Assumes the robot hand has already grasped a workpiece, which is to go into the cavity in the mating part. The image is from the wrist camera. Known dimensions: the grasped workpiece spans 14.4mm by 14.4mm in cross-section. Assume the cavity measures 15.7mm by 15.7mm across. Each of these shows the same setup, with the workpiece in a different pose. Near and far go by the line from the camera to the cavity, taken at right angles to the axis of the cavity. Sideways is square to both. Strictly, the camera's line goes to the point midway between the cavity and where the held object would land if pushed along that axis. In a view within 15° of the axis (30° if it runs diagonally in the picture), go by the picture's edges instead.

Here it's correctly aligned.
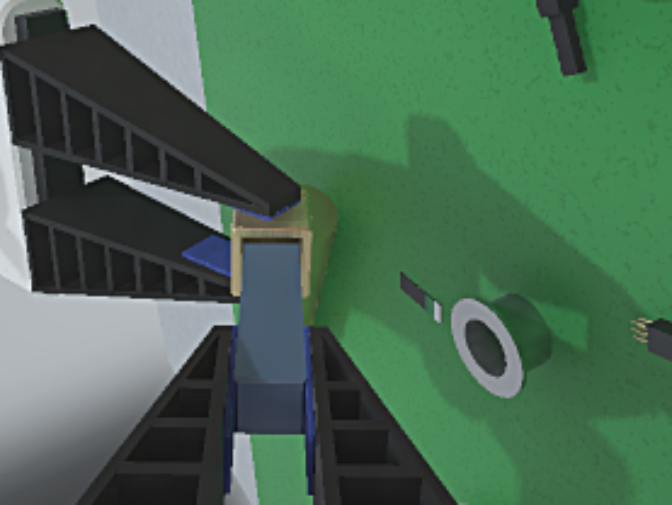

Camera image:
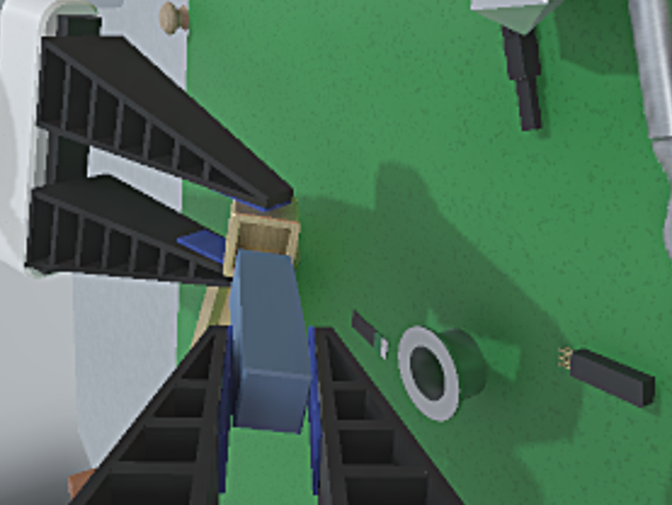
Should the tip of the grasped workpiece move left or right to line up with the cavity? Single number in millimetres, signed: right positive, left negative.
0.4
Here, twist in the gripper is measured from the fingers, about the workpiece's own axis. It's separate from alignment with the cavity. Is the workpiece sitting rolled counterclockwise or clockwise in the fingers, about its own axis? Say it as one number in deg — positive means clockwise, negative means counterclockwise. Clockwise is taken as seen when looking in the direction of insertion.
9.5
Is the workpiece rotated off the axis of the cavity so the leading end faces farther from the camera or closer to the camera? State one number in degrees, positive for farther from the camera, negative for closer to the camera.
-2.1
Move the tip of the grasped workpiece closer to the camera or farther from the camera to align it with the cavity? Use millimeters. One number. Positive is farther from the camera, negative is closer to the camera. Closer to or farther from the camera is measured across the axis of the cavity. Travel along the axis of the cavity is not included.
5.6
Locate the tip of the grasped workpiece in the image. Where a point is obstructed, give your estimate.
(260, 275)
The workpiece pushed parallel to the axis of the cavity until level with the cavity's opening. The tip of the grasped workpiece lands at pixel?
(260, 233)

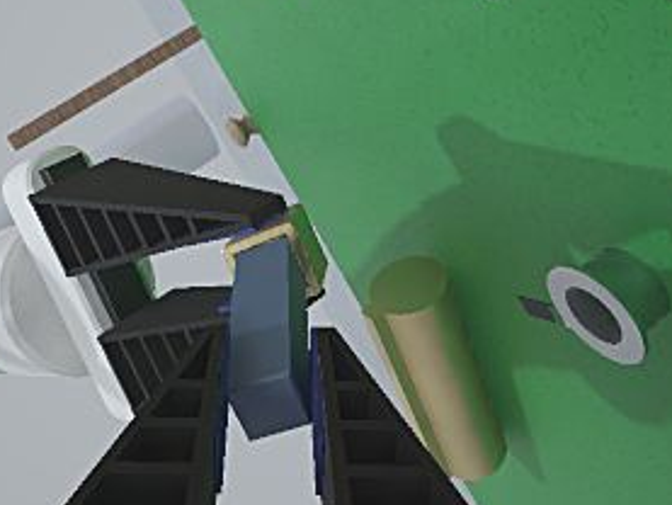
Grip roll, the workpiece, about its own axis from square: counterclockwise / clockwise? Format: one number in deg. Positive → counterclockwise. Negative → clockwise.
21.5
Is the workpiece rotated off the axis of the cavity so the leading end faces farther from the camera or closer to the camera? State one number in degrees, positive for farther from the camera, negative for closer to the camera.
-8.8
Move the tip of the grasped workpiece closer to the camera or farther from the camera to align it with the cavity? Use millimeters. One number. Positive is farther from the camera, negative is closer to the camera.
1.9
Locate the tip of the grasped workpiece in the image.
(271, 266)
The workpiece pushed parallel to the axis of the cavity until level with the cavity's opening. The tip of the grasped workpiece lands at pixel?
(272, 263)

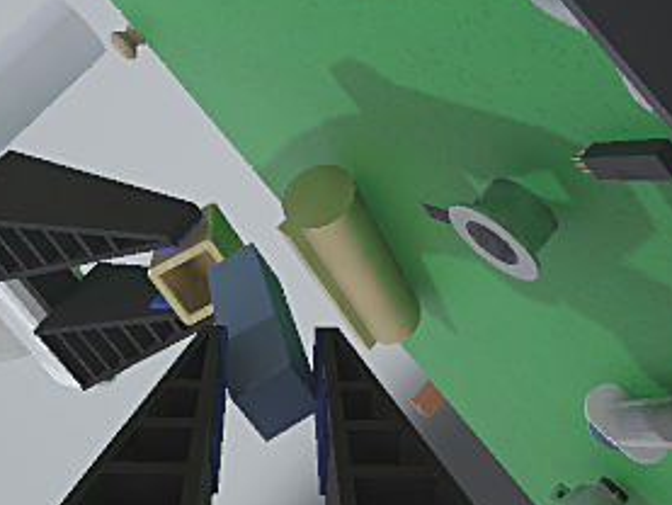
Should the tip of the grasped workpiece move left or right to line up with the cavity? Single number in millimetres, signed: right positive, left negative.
-12.1
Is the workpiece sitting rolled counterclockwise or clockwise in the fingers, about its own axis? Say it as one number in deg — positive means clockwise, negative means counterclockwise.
-32.0
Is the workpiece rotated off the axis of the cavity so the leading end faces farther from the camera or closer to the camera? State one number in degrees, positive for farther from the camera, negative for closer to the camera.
4.1
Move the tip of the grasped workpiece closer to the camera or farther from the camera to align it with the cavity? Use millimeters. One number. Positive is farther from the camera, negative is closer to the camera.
9.4
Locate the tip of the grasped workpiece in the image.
(243, 274)
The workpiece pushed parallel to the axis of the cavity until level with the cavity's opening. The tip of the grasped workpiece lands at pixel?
(243, 258)

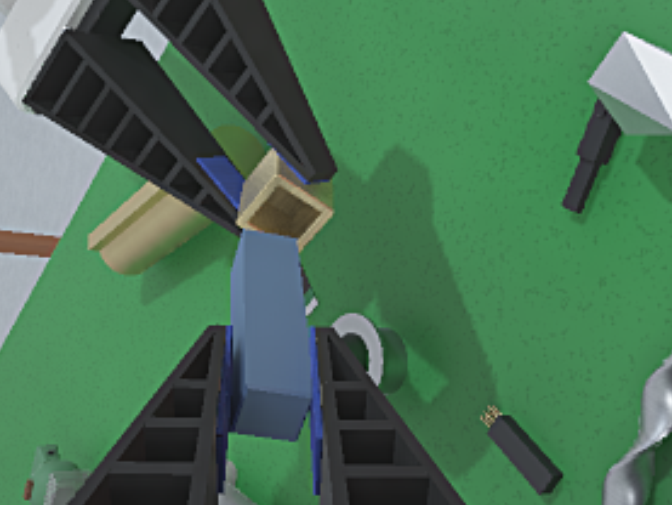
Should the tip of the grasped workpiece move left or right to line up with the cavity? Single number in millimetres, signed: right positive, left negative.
5.1
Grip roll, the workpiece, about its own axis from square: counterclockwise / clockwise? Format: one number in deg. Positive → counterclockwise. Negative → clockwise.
-13.7
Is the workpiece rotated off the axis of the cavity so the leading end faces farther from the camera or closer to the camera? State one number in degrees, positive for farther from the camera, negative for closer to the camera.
-1.9
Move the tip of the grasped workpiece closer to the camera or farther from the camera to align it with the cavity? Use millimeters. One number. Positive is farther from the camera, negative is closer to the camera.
3.0
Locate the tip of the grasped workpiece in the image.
(263, 253)
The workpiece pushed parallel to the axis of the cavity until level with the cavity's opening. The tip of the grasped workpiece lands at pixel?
(268, 208)

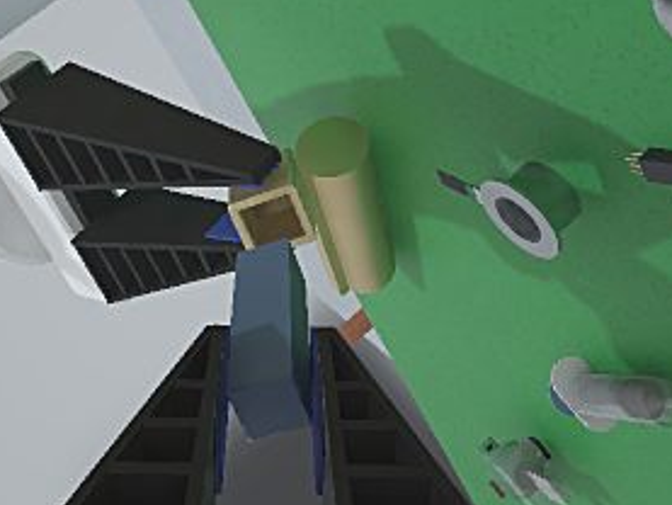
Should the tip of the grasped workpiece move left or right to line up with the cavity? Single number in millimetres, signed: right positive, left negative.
1.1
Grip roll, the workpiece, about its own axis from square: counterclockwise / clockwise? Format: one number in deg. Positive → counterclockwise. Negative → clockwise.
20.3
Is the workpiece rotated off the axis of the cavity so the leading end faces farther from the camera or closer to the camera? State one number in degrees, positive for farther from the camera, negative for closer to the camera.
5.3
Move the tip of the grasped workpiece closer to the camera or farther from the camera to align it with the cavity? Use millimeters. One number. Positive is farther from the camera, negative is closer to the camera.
3.3
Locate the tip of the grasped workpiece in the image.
(271, 266)
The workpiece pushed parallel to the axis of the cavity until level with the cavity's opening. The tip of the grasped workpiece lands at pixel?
(268, 214)

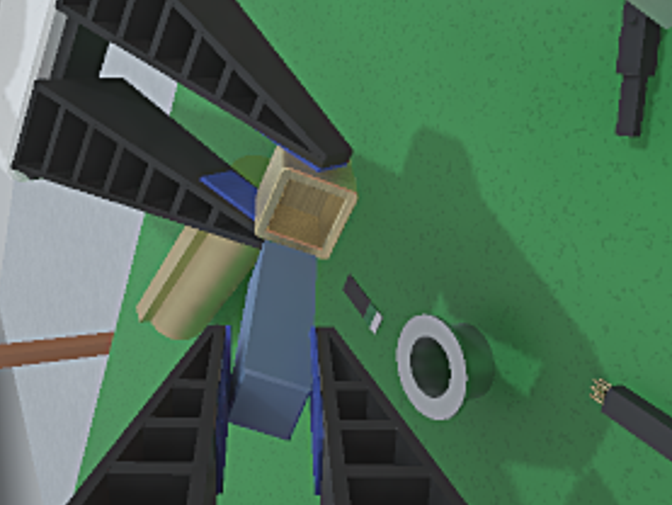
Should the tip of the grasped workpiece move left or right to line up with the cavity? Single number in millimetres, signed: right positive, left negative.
6.8
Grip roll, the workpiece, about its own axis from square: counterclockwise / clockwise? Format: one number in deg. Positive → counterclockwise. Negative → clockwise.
-17.2
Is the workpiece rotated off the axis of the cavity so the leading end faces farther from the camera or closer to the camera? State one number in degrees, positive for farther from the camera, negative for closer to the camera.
1.4
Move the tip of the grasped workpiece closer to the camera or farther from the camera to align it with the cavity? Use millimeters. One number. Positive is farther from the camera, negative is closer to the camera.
-15.4
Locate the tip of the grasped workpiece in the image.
(282, 268)
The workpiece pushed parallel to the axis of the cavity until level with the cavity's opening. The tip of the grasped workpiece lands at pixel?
(282, 267)

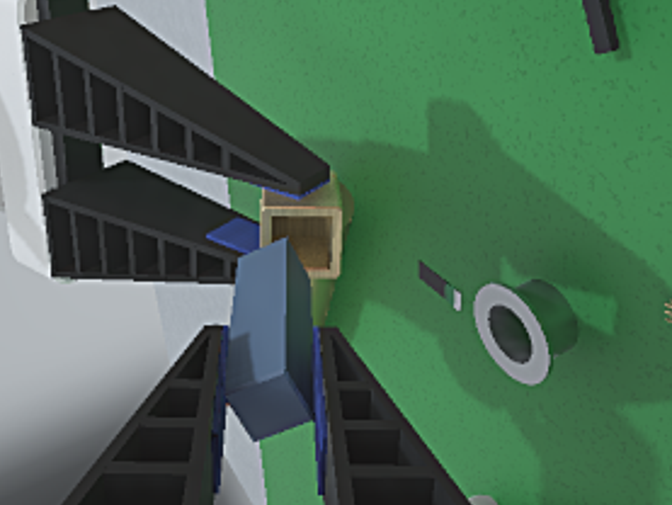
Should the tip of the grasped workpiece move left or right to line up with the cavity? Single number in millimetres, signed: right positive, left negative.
7.2
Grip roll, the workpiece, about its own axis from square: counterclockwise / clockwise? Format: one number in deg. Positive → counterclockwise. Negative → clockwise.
27.6
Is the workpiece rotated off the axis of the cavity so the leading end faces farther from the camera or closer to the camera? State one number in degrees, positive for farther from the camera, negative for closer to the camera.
0.6
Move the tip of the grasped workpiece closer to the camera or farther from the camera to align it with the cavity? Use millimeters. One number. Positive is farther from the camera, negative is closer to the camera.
-6.8
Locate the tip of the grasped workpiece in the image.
(274, 267)
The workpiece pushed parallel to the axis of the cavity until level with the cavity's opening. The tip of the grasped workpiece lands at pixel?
(274, 266)
